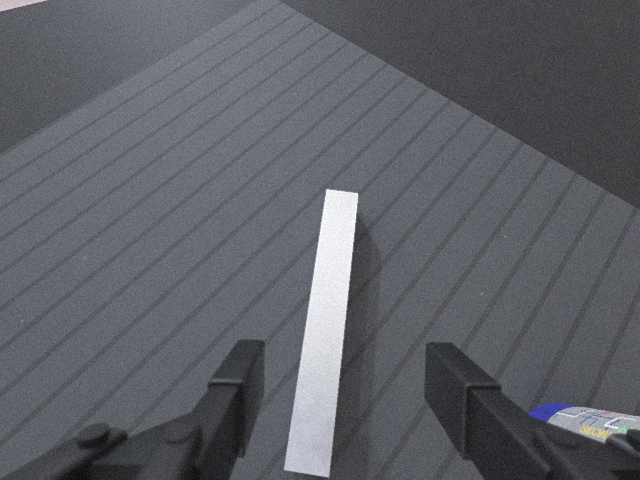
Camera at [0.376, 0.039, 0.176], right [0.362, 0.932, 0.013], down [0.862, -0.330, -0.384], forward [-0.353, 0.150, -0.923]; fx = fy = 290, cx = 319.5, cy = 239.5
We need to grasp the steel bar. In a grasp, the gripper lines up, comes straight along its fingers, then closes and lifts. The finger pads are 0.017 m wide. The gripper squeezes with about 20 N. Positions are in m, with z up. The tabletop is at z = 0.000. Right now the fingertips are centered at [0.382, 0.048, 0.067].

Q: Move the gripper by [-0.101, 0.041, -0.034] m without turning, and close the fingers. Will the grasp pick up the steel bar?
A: No

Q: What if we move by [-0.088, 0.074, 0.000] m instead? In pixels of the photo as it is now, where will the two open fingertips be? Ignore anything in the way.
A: [356, 125] and [468, 127]

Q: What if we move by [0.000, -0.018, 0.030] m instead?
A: [174, 401] and [402, 403]

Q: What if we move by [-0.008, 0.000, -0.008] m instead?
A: [262, 347] and [407, 349]

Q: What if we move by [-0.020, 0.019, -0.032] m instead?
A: [301, 309] and [416, 311]
